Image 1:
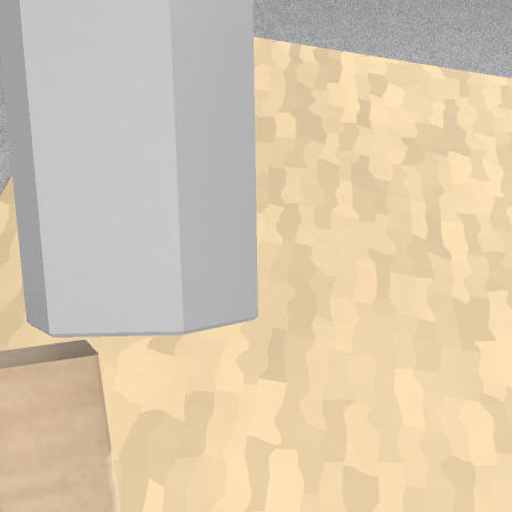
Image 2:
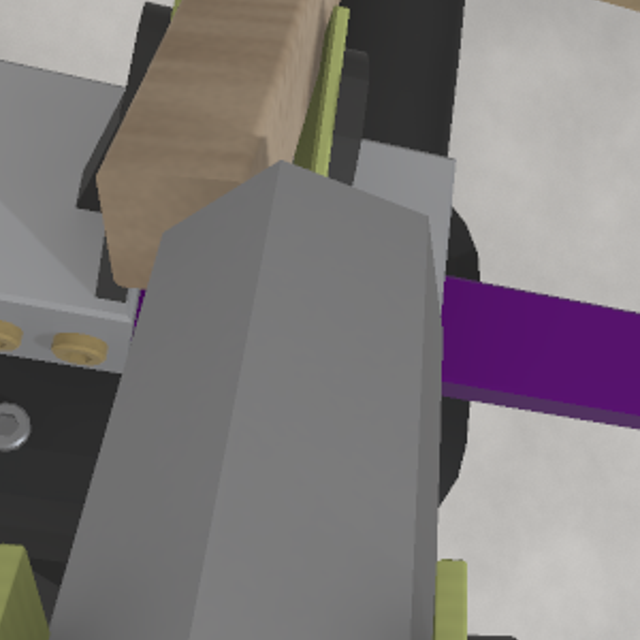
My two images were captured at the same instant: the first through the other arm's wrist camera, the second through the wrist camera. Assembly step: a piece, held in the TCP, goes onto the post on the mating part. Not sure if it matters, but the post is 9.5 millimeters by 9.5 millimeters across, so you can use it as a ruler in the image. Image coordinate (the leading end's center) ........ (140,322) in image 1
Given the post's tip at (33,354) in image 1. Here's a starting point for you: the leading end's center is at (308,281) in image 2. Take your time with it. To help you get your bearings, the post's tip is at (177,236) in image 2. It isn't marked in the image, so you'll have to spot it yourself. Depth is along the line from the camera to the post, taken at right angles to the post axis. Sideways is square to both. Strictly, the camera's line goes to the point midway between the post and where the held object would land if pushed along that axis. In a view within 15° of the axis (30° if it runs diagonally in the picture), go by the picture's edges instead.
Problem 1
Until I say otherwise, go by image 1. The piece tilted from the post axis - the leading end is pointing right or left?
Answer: left
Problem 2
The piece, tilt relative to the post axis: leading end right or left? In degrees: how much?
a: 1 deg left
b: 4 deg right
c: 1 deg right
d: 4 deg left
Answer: d
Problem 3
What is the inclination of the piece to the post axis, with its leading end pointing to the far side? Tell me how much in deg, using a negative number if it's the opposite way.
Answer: 0
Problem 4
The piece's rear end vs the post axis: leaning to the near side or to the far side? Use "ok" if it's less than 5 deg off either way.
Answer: ok
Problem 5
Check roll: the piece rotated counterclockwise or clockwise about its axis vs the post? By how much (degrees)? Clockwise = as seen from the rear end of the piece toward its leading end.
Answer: clockwise, 23 deg
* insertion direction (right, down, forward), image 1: [0.10, 0.96, 0.26]
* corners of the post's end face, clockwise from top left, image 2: (94,169), (244,181), (254,298), (114,286)
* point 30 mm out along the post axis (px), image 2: (33,611)
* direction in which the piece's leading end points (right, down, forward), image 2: [0.00, -0.68, 0.73]
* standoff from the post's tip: 0.16 cm
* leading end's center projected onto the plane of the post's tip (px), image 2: (311,265)
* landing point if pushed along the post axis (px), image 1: (142,342)
